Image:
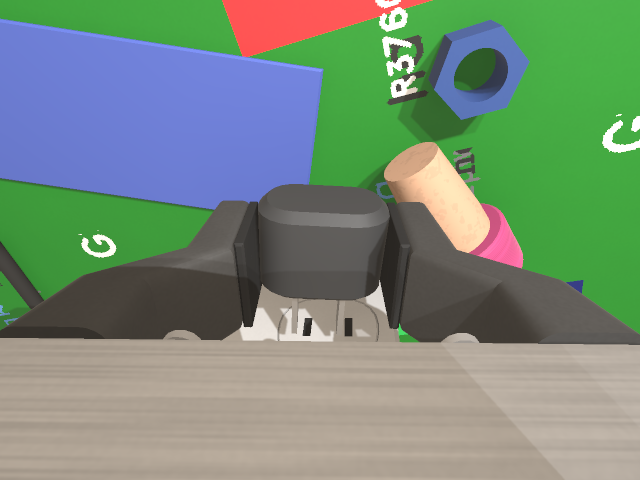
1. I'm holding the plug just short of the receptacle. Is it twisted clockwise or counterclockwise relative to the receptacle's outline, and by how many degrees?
Counterclockwise, 4 degrees.
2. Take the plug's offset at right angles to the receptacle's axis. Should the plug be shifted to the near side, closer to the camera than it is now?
No
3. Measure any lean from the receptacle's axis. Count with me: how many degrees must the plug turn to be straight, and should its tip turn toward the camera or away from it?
5 degrees, away from the camera.
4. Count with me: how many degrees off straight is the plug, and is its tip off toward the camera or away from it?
5 degrees, toward the camera.
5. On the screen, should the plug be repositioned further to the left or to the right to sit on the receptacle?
It should be repositioned further to the right.
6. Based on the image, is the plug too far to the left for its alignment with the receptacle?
Yes
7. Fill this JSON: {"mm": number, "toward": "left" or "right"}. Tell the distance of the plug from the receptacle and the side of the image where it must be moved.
{"mm": 3.4, "toward": "right"}
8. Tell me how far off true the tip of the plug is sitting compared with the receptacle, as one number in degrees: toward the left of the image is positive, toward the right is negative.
8°
